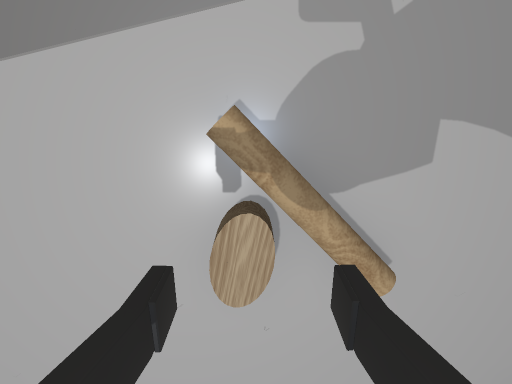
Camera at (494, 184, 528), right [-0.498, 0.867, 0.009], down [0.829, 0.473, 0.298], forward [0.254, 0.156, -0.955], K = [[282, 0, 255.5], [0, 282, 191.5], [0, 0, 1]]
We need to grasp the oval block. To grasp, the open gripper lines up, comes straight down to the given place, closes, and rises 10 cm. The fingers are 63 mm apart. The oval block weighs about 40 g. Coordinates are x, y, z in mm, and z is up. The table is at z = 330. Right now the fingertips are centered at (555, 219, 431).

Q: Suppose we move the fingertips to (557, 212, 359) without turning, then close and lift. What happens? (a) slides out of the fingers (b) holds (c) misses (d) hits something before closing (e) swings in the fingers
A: c

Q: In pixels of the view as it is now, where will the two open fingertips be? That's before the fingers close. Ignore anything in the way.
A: (194, 215) and (292, 215)
